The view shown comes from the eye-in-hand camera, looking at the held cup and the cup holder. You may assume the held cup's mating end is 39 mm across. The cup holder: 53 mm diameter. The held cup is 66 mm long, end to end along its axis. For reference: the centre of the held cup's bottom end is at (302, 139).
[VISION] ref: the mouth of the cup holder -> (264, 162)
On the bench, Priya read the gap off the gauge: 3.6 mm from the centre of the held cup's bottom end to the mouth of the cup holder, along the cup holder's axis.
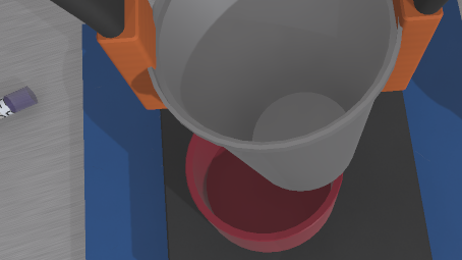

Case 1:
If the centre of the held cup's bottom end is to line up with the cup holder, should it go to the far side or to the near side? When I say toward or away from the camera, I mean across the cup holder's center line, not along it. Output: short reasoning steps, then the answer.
Bottom at (302, 139), cup holder at (264, 162)
Gap along the axis ≈ 3.6 mm
Pushed straight in, it lands at (302, 143)
Its miss has a component of 16.6 px to the far side
Scale that way ≈ 2.56 px/mm
Offset = 16.6 / 2.56 = 6.5 mm
So: Near side
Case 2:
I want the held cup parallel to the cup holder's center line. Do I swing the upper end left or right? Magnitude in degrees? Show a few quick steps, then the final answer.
Bottom at (302, 139)
50 mm back along its center line: (280, 64)
If it were straight, that would be at (305, 66)
The difference has a component of 24.5 px left
At about 3.88 px/mm, that's 24.5 / 3.88 = 6.3 mm
Its upper end leans asin(6.3 / 50) = 7° that way, so its bottom points right
So: 7° right
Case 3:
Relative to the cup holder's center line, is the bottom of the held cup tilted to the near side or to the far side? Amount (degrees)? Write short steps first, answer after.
If it were straight, the held cup would be seen about 22° from end-on
It's seen about 24° from end-on
Its upper end leans 24 - 22 = 2° to the far side, so its bottom points to the near side
So: 2° to the near side
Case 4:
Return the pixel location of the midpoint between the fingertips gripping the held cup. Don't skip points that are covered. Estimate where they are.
(274, 74)
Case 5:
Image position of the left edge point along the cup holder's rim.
(192, 168)
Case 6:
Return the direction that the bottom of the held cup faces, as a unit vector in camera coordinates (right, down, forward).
[0.13, 0.23, 0.96]
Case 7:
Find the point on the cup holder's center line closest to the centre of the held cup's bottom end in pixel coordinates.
(263, 159)
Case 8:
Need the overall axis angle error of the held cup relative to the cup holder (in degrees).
7
